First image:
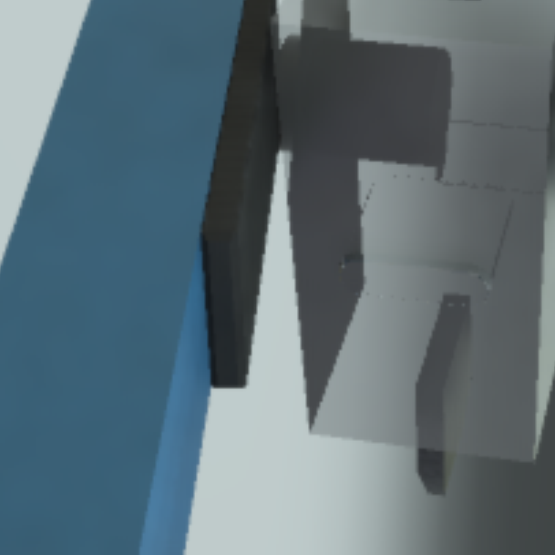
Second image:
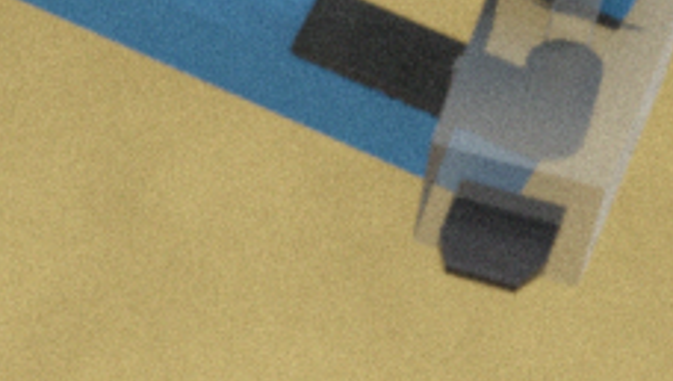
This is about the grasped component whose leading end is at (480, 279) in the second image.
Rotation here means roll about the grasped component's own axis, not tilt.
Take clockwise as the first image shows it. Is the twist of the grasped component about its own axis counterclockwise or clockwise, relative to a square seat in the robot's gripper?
Clockwise

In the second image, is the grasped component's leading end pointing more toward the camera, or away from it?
Toward

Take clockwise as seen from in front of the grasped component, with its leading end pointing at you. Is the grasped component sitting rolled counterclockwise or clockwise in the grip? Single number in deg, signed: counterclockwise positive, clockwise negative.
11
